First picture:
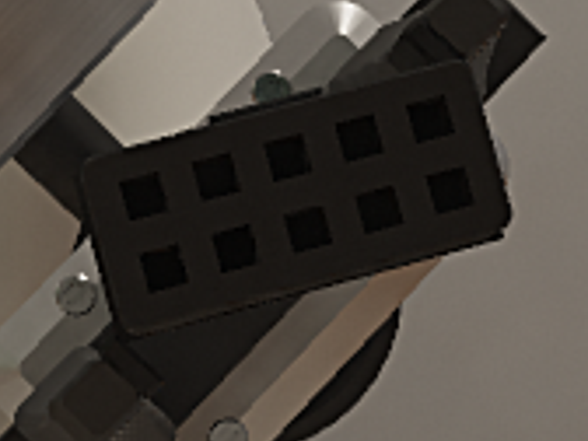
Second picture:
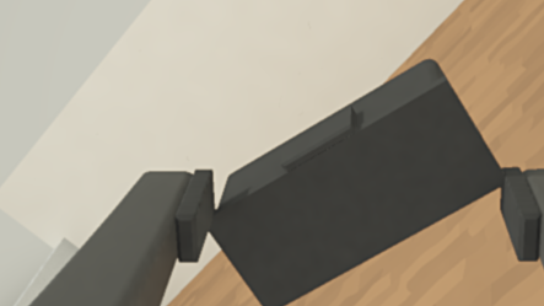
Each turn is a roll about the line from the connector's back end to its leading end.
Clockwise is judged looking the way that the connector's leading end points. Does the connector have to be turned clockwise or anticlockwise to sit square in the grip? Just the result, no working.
clockwise
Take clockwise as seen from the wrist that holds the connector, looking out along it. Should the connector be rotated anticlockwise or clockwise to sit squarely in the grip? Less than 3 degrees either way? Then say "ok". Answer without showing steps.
clockwise
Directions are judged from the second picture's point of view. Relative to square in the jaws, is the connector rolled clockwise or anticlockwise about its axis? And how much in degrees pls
31 degrees anticlockwise
